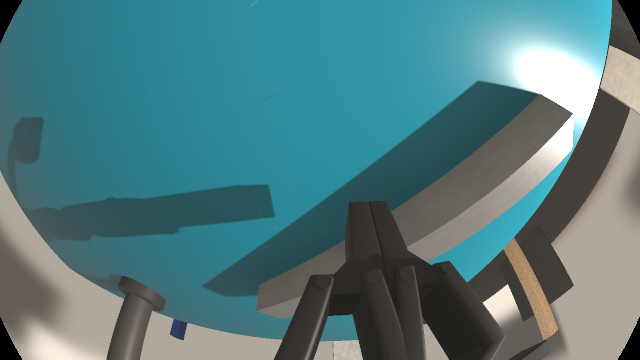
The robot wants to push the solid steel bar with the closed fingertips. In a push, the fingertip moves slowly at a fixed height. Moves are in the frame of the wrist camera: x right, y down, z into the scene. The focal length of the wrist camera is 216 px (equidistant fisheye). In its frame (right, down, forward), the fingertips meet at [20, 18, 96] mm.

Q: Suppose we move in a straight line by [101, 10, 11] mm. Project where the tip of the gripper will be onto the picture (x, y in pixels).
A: [501, 222]

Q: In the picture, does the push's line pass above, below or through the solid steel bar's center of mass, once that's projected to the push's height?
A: Above it

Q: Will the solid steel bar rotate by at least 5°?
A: Yes.

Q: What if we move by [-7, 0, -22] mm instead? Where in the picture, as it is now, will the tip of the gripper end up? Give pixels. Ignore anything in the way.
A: [356, 231]

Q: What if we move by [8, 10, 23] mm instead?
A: [369, 228]

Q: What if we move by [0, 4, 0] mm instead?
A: [364, 227]

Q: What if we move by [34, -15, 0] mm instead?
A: [431, 186]

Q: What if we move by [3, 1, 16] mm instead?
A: [364, 216]
